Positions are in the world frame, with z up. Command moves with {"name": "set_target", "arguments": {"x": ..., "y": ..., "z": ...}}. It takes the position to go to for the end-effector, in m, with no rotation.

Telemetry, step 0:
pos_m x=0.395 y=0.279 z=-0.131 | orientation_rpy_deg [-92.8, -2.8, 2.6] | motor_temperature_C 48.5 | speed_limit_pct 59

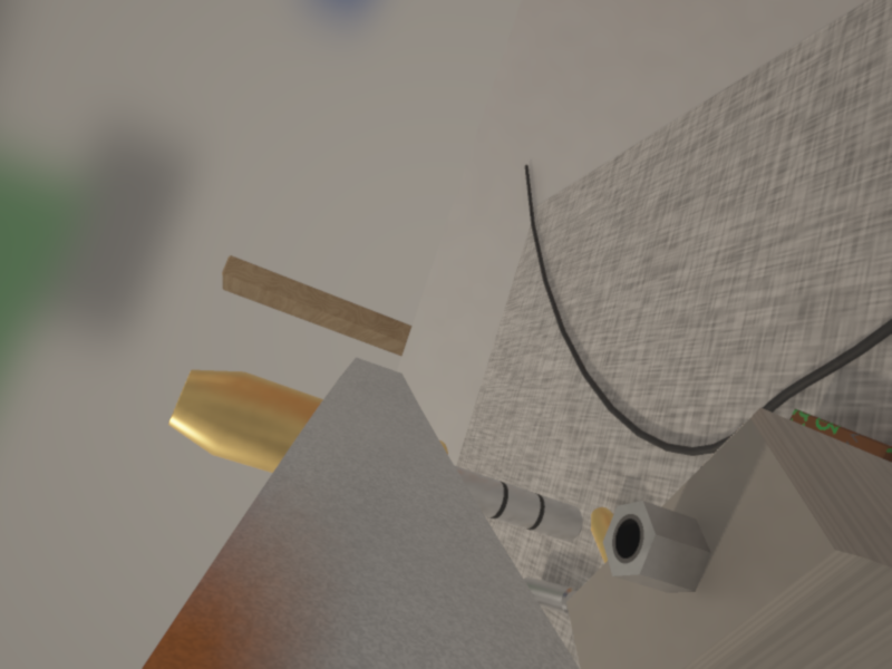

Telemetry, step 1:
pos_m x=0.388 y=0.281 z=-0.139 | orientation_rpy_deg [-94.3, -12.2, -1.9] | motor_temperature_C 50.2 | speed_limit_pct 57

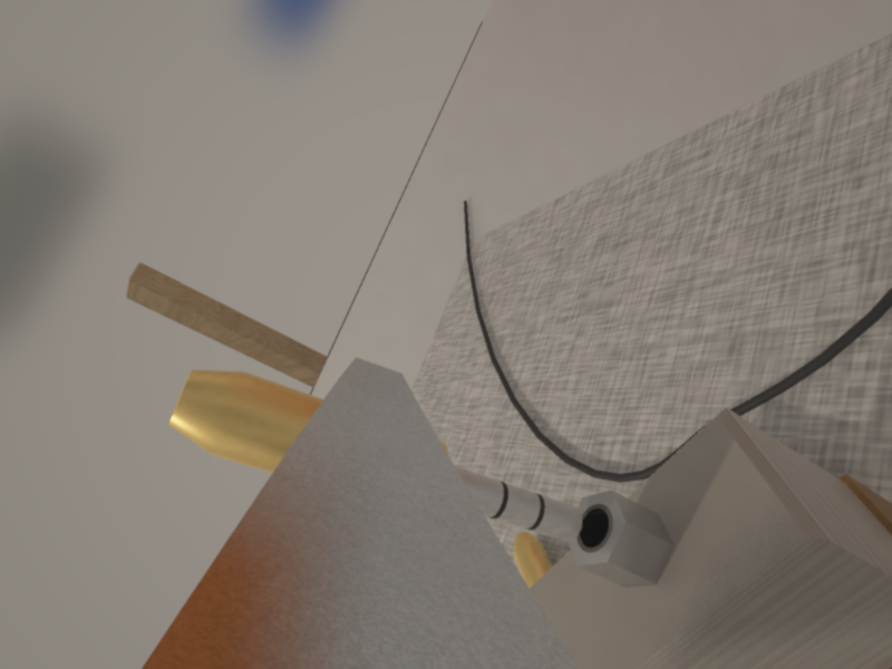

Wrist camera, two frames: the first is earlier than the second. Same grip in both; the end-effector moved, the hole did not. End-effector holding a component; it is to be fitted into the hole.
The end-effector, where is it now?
x=0.388 y=0.281 z=-0.139
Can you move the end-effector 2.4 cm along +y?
{"name": "set_target", "arguments": {"x": 0.388, "y": 0.305, "z": -0.139}}
